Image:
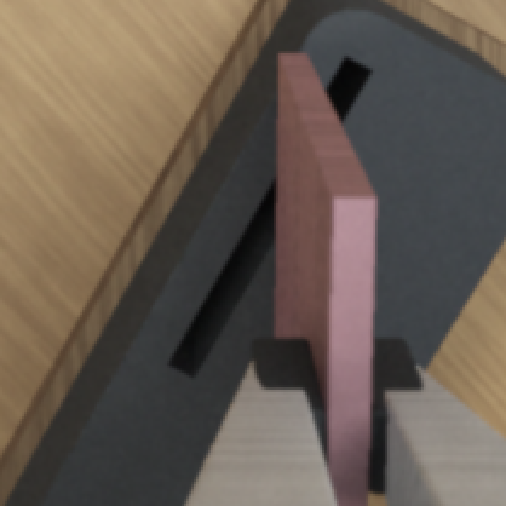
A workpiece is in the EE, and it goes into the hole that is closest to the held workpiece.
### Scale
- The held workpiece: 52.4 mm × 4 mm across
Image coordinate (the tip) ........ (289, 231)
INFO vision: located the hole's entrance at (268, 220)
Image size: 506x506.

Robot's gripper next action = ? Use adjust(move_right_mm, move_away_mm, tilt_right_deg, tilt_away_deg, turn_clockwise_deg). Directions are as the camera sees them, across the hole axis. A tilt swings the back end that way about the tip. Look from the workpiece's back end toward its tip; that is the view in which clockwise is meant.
adjust(-2.7, -2.2, 0, 0, 29)
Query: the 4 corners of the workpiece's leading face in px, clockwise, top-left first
(278, 53), (306, 53), (300, 401), (273, 401)
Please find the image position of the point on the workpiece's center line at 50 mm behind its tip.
(318, 353)
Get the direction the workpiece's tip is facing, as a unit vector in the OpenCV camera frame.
[0.01, -0.17, 0.98]
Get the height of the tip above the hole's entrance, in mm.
0.2 mm
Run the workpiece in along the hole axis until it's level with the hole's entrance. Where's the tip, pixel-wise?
(289, 230)
